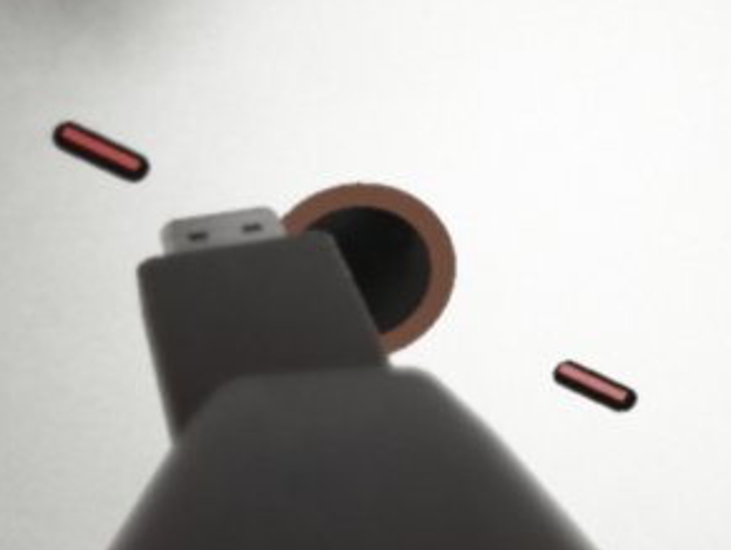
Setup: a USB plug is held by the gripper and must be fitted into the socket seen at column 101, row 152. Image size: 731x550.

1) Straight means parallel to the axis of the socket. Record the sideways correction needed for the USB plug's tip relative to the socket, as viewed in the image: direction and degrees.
Right, 5.5°
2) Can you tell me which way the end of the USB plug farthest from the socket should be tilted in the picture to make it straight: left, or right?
Left
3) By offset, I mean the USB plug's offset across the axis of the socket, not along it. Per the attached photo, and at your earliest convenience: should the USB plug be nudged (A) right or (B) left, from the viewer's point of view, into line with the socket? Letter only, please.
B
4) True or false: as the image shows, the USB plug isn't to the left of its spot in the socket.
True
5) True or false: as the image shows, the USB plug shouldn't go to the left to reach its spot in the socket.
False
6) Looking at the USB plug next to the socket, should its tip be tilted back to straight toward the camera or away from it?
Its tip should be tilted back away from the camera.
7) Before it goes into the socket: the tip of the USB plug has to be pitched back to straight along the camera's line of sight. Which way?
Away from the lens
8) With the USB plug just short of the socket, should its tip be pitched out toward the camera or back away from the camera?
Back away from the camera
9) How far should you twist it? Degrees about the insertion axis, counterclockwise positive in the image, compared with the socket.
-34.0
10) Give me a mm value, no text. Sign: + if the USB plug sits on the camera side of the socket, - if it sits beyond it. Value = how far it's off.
3
